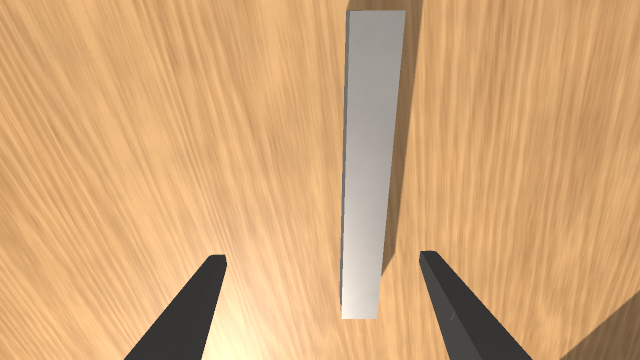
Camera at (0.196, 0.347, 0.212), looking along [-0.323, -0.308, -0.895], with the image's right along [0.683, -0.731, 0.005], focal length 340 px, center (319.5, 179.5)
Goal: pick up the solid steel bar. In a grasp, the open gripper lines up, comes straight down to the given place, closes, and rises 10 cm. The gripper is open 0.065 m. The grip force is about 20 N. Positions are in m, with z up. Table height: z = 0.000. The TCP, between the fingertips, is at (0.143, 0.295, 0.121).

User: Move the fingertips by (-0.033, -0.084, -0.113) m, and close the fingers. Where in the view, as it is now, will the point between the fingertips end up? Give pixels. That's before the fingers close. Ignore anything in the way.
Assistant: (373, 245)

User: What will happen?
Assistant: It swings in the fingers, since they grip too far from its center of mass.
